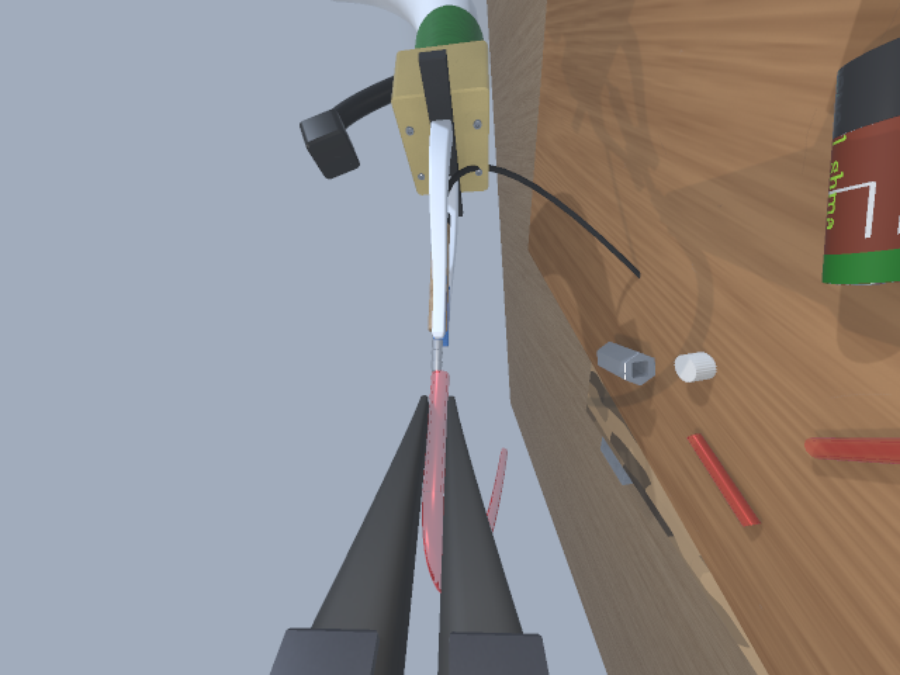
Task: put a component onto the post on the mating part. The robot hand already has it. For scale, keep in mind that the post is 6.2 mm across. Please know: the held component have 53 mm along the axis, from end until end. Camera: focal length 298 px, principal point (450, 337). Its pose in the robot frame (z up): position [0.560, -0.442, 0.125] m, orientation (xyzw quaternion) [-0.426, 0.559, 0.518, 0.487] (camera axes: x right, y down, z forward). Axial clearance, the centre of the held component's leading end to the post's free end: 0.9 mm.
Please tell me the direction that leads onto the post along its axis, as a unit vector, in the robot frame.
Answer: [0.97, 0.20, -0.17]
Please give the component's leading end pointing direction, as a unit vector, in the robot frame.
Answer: [0.91, 0.37, -0.18]
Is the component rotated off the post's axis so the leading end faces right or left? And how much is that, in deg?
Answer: 2° right
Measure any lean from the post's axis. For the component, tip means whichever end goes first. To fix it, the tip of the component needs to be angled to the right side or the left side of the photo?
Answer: It needs to be angled to the left side.
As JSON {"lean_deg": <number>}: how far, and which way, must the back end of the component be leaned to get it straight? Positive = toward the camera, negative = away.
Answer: {"lean_deg": -10}
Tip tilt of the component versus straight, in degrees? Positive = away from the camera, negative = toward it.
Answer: +10°
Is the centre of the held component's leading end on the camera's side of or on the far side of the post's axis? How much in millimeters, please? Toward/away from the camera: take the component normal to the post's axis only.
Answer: Can't tell exactly from this view: somewhere between 11.0 mm to the camera's side and 6.0 mm to the far side. A closer look or another angle would help.
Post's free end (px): (436, 371)
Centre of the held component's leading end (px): (440, 373)
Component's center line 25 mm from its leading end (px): (437, 423)
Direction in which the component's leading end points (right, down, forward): [0.04, -0.89, 0.46]
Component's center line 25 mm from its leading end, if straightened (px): (439, 424)
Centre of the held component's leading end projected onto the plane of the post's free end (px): (440, 371)
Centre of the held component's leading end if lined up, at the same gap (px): (436, 373)
